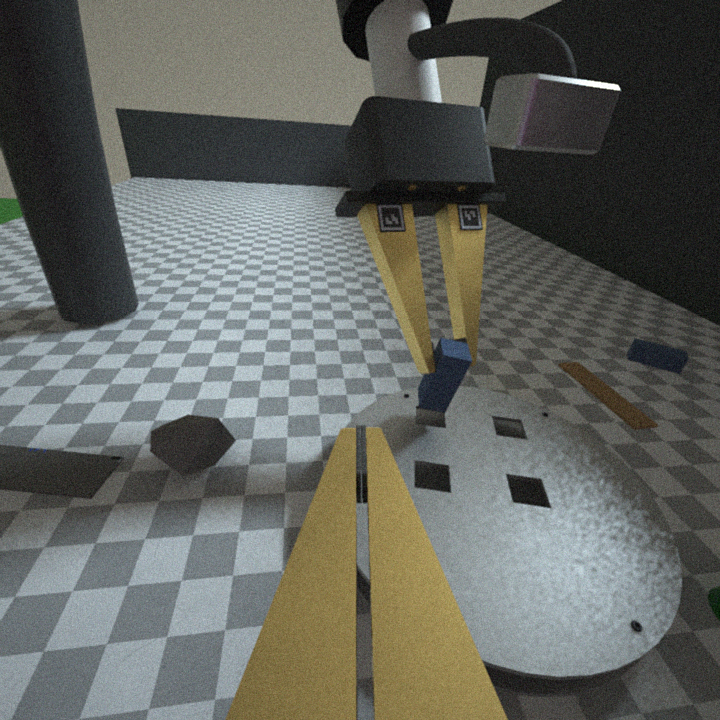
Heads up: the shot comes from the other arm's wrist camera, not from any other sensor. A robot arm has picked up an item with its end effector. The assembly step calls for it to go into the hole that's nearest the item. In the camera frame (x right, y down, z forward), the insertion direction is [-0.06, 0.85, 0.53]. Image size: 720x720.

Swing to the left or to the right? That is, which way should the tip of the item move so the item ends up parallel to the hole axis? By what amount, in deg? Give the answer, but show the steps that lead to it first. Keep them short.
Tip at (431,400)
30 mm back along its center line: (446,368)
If it were straight, that would be at (438,363)
The difference has a component of 8.8 px to the right
At about 1.6 px/mm, that's 8.8 / 1.6 = 5.5 mm
Its tail end leans asin(5.5 / 30) = 11° that way, so its tip points to the left
So: right, 11°
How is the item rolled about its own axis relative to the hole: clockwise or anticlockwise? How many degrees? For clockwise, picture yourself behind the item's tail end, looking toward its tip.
anticlockwise, 5°
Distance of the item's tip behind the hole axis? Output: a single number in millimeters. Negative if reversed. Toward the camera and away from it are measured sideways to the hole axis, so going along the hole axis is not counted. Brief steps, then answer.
Tip at (431,400), hole at (430,416)
Gap along the axis ≈ 13.3 mm
Pushed straight in, it lands at (427,415)
Its miss has a component of 0.0 px away from the viewer
Scale that way ≈ 0.89 px/mm
Offset = 0.0 / 0.89 = 0.0 mm
So: 0.0
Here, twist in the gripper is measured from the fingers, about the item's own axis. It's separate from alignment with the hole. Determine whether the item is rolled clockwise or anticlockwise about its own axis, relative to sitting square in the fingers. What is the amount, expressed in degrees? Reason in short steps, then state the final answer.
Across its tip, its midline runs from (418,398) to (443,403)
Square in the fingers, that would run from (419,402) to (442,399)
So it's rolled about 24° clockwise
So: clockwise, 24°
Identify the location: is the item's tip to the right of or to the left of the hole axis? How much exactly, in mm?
left, 1.8 mm
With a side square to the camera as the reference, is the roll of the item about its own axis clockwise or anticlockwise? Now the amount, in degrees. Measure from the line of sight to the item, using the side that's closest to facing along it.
anticlockwise, 21°
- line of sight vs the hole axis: 52°
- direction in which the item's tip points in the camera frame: [-0.22, 0.76, 0.61]
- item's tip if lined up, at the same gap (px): (433,401)
